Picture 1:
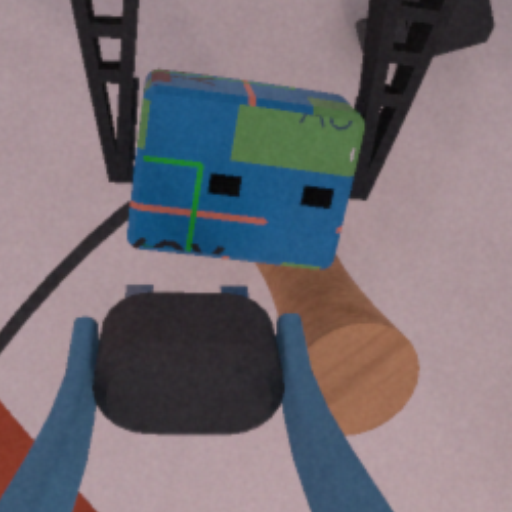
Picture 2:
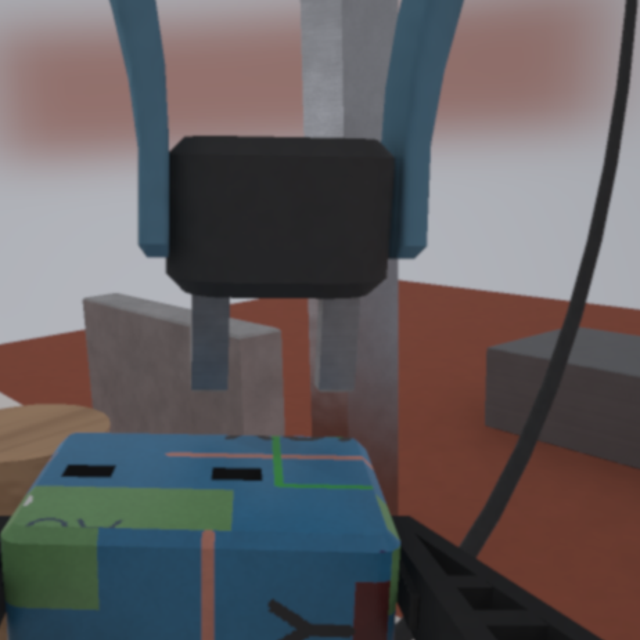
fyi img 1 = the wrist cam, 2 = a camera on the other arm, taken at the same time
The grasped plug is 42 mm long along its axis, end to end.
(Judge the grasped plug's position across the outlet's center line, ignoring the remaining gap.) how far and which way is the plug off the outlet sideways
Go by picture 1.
23.9 mm left
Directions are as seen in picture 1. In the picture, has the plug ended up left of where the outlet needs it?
Yes
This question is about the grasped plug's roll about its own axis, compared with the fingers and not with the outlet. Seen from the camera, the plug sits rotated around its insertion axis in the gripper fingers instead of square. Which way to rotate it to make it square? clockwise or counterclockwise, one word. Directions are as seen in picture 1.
counterclockwise
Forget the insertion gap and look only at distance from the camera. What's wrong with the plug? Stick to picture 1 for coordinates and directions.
Too far from the camera.
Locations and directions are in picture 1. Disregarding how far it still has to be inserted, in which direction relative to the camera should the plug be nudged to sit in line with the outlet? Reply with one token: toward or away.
toward
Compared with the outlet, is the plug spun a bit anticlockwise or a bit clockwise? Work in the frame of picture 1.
anticlockwise
